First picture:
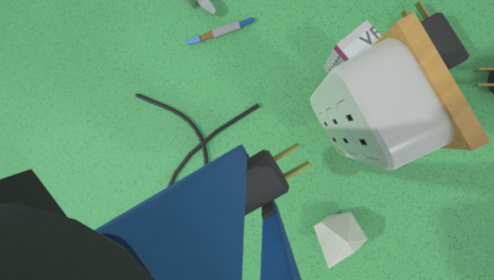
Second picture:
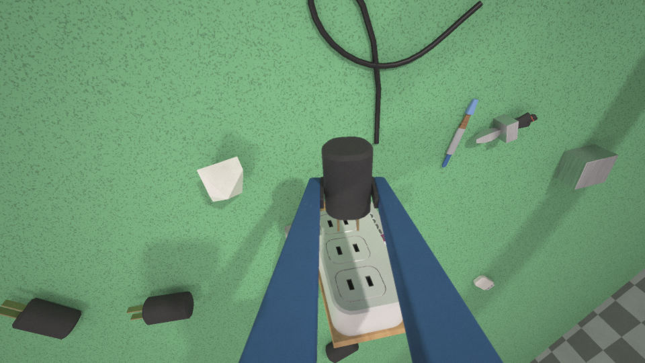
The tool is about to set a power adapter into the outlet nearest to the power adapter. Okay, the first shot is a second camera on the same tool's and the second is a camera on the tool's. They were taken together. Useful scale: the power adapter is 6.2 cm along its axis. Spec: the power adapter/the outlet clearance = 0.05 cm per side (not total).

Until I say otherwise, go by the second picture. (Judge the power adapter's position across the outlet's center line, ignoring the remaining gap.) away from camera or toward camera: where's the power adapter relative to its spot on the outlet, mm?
toward camera, 4.5 mm

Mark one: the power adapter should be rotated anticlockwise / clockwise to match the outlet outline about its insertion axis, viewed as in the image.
anticlockwise

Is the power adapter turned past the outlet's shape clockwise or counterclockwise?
clockwise

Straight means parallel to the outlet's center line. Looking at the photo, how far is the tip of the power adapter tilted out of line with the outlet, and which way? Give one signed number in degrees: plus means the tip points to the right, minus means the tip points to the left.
2°

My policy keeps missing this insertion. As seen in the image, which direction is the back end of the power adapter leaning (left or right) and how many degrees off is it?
Left, 2 degrees

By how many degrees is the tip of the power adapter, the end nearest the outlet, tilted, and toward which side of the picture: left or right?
2° to the right

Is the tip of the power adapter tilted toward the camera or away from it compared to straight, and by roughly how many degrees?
Away from the camera, 2°
